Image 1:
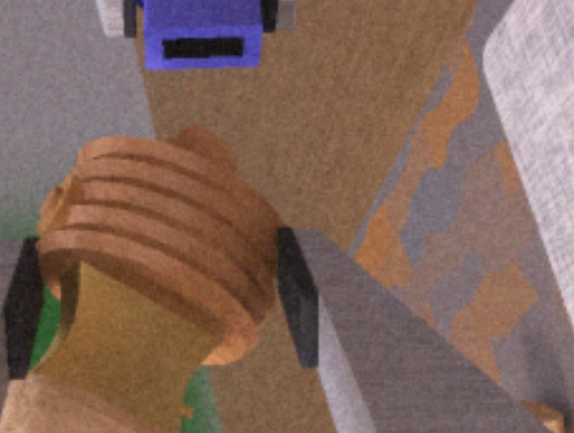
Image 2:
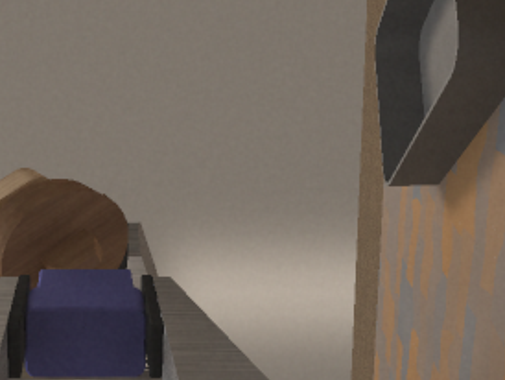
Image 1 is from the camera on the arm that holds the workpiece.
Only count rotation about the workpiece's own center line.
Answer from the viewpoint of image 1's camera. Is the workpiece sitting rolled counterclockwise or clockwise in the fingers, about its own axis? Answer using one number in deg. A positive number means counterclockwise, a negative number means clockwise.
-29.1
